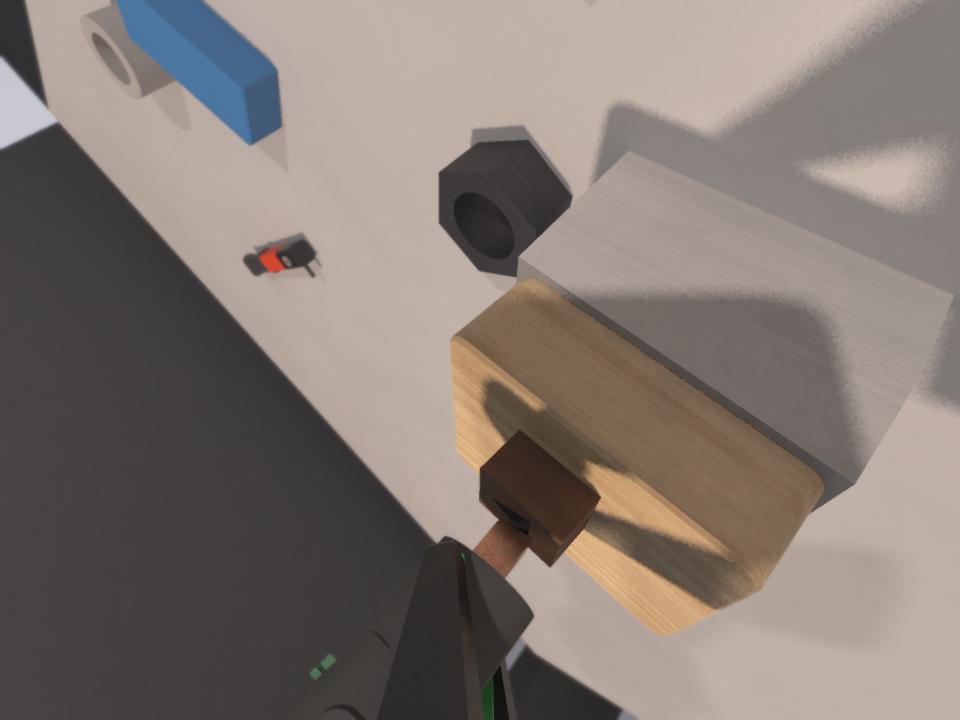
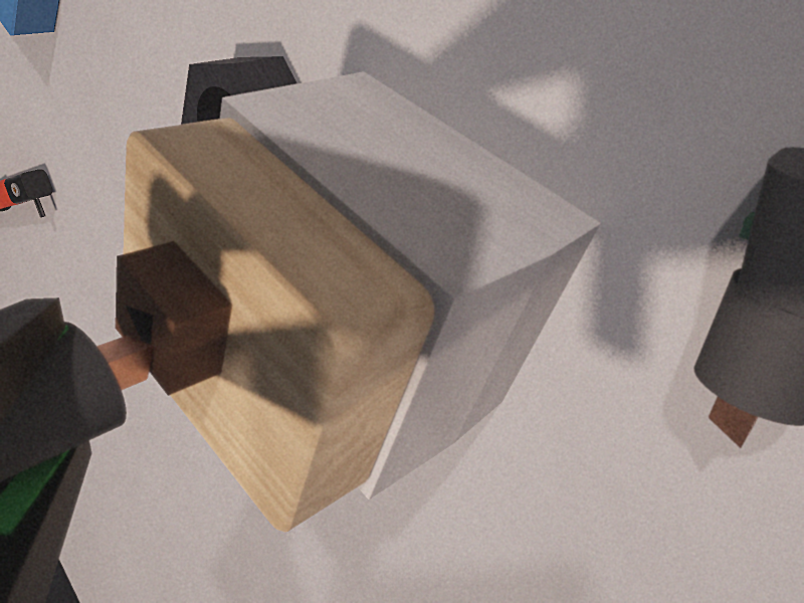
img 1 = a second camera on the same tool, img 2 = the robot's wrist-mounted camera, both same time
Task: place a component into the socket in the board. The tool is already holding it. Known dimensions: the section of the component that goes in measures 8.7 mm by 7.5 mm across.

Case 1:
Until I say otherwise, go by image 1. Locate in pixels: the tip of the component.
[519, 536]

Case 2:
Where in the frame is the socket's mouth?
[516, 519]

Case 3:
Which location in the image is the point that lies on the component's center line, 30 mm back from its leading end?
[409, 673]

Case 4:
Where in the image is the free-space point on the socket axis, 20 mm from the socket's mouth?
[438, 603]

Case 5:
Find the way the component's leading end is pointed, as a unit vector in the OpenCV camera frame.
[0.64, -0.60, 0.48]

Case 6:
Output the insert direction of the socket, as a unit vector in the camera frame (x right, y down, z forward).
[0.69, -0.60, 0.41]

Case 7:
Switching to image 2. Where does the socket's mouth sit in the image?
[142, 326]

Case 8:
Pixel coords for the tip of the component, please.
[143, 353]

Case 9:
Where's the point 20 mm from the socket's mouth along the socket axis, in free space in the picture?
[20, 368]

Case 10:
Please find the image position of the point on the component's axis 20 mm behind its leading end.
[27, 398]

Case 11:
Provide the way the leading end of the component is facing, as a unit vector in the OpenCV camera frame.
[0.63, -0.29, 0.72]

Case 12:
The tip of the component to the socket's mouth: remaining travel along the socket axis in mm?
0.6 mm

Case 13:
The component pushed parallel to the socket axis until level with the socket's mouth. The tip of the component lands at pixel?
[146, 352]

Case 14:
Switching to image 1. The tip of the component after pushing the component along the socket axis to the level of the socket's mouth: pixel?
[521, 534]

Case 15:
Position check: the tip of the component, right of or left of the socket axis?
right

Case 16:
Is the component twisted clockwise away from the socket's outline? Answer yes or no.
Yes

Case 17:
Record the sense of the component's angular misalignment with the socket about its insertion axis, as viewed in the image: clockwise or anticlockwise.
clockwise

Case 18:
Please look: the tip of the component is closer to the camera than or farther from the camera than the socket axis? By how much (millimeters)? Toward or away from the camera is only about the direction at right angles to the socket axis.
farther, 4.5 mm

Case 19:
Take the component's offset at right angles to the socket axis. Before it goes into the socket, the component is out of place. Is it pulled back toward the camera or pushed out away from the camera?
Pushed out

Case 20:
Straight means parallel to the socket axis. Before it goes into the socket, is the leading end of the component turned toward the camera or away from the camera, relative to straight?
away

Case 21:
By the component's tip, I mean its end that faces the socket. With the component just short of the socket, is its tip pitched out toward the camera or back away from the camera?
Back away from the camera

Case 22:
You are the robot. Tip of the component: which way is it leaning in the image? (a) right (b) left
b

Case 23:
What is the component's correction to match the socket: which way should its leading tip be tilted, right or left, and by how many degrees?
Right, 4 degrees

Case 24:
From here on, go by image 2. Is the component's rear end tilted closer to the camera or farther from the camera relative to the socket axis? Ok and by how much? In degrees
closer, 5 degrees

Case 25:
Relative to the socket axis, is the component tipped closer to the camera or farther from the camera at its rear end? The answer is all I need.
closer

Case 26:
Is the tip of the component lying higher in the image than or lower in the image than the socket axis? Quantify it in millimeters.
lower, 4.4 mm

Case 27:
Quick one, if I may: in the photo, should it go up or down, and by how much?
Up, 4.4 mm
